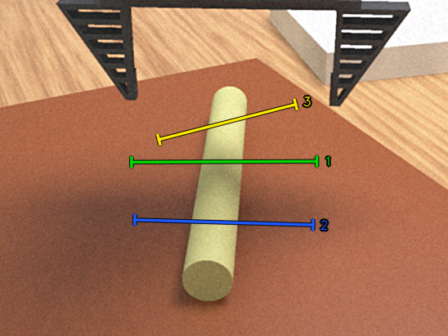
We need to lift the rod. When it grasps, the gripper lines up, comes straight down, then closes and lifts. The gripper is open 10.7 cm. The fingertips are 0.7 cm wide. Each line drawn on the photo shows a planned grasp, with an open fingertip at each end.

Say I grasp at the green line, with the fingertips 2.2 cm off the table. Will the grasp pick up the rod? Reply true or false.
false
